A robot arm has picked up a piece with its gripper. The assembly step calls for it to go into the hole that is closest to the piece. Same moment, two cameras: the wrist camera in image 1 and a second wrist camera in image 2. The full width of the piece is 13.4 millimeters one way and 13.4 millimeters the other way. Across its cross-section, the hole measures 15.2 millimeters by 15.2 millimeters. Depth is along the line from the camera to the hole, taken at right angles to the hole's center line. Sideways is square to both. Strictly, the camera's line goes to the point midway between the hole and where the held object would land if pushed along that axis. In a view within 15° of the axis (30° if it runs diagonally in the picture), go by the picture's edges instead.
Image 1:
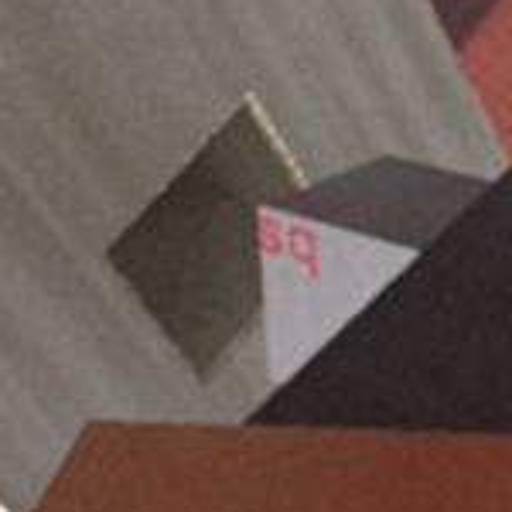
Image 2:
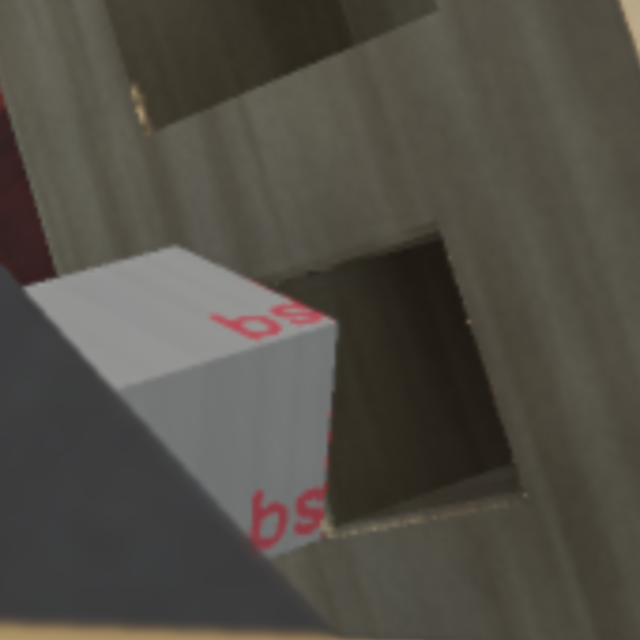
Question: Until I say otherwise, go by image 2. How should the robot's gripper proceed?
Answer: Tilt the piece's tail end 4 degrees towards the camera, pivoting on its tip. Turn it 31 degrees counterclockwise, as seen from its tail end. Move the piece 2 mm down in the image and 2 mm towards the camera. Then slide it straight in.
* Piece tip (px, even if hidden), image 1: x=324, y=261
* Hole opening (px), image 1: x=227, y=242
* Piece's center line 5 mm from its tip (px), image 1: x=374, y=276
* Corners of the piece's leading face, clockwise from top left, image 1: x=258, y=208, x=377, y=161, x=384, y=309, x=268, y=366
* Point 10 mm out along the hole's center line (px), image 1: x=318, y=280
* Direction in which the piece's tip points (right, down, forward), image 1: [-0.82, -0.16, 0.55]
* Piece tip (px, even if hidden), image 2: x=254, y=386
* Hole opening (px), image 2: x=378, y=386
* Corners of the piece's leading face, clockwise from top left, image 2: x=189, y=255, x=336, y=325, x=322, y=523, x=179, y=442
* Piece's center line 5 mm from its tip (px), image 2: x=188, y=407
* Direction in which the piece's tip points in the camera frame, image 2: [0.84, -0.18, 0.52]
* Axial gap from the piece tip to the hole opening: 7 mm
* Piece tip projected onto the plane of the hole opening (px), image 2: x=339, y=361
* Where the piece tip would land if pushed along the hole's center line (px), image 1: x=259, y=235

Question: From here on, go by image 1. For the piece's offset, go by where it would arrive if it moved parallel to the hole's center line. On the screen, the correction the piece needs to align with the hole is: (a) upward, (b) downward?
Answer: (b) downward

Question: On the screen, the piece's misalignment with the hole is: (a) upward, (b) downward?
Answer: (a) upward

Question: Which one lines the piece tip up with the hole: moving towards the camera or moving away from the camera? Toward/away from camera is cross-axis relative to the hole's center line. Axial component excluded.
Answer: Towards

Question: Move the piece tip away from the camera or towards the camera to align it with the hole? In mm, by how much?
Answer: Towards, 3 mm
